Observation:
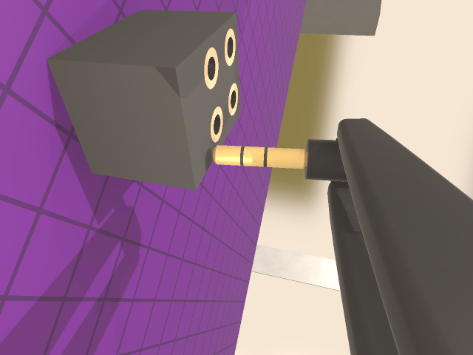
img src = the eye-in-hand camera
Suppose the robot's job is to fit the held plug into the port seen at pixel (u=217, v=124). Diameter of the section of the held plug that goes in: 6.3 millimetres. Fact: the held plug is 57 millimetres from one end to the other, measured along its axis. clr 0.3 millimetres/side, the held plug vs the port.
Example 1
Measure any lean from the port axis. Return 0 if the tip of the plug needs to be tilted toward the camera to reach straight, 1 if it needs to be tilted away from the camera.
1
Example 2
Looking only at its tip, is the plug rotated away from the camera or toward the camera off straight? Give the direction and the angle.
Toward the camera, 7.6°
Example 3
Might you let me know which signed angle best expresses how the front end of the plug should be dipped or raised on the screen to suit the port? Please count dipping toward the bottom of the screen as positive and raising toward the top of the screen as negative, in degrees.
-4.4°
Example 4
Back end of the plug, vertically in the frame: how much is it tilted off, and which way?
4.4°, up
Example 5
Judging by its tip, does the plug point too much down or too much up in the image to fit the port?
down
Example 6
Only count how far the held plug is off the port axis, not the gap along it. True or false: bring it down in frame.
False
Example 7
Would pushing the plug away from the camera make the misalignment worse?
No
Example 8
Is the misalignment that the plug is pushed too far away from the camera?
No
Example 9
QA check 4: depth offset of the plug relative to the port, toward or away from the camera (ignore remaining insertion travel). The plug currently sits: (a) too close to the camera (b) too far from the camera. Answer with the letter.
a
